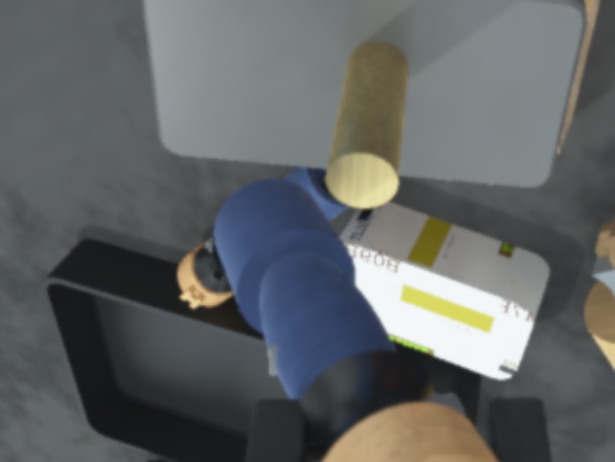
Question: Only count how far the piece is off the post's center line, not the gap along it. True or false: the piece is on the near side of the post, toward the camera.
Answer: False

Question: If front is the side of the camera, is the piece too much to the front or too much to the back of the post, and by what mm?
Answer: Too much to the back, 8.1 mm.

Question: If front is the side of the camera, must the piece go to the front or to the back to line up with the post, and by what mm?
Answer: To the front, 8.1 mm.

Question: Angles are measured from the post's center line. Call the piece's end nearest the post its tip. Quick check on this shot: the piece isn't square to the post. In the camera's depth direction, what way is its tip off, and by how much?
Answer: Away from the camera, 23°

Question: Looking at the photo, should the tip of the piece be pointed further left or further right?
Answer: It should be pointed further right.

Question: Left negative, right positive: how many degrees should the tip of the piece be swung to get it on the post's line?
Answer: 19°

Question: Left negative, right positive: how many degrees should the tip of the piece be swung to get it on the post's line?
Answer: 19°

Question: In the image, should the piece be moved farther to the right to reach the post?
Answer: Yes

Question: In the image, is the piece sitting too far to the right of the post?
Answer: No
